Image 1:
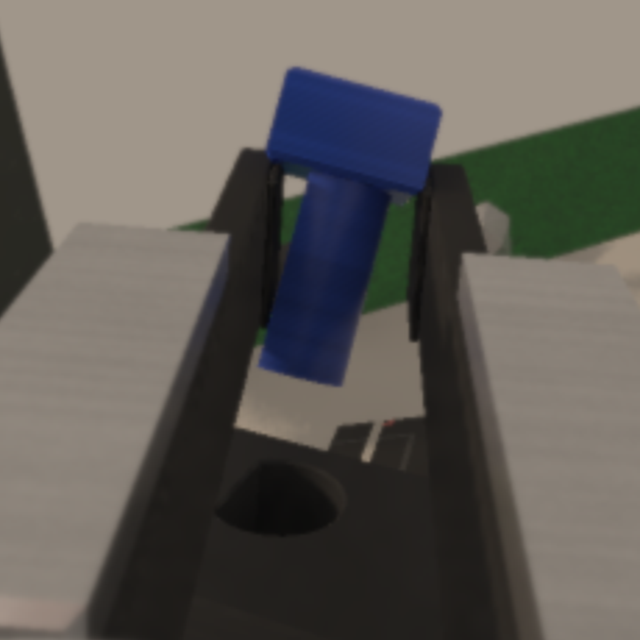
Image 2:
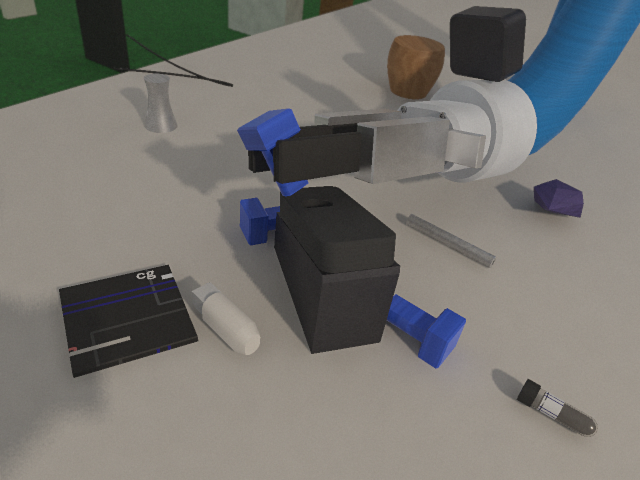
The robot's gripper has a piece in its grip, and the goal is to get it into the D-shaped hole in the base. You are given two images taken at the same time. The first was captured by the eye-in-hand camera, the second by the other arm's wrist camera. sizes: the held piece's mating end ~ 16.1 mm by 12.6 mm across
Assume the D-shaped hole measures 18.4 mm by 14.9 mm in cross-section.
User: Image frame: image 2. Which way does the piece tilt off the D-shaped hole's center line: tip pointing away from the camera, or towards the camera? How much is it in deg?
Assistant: 4° away
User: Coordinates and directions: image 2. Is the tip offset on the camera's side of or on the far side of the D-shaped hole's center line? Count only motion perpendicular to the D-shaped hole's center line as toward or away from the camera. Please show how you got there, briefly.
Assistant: Image 2: tip at (295, 188), D-shaped hole at (316, 203)
Image 1: tip at (289, 371), D-shaped hole at (276, 495)
Let g be the gap along the axis, d the offset away from image 2's camera, and s the offset to the right in image 2
s ≈ -12.1 mm
In image 2 it looks 8.0 mm out along the axis: 0.95 g + 0.31 d + 0.01 s = 8.0
In image 1 it looks 0.7 mm across the axis (right is positive): 0.78 d - 0.62 s = 0.7
Solving: g = 11.4 mm, d = -8.7 mm
So: Camera's side
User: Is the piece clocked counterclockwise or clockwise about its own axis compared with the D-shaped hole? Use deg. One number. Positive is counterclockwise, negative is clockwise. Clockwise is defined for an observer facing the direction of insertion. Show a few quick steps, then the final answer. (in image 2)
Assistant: Across its tip, its midline runs from (284, 196) to (306, 181)
Matched to the D-shaped hole, that would run from (282, 195) to (308, 182)
So it's rolled about 19° counterclockwise
So: +19
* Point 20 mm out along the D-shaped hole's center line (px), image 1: (285, 361)
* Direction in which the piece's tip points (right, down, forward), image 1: [-0.26, 0.96, -0.08]
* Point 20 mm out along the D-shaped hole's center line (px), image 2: (317, 169)
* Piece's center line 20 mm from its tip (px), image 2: (280, 156)
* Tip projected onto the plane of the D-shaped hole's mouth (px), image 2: (295, 208)
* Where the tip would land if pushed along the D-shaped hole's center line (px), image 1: (284, 440)
